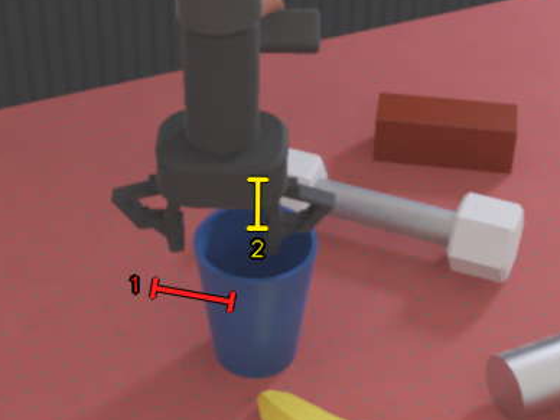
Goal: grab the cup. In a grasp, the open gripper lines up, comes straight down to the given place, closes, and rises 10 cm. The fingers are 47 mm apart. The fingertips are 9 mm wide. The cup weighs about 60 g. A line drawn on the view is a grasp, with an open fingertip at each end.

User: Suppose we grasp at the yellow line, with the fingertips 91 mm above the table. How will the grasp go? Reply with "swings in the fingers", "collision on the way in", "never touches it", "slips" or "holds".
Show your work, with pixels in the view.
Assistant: Open fingertips: (257, 228) and (257, 179)
Way in: clear.
Between the pads: nothing. They close 2 mm short of it.
Answer: never touches it
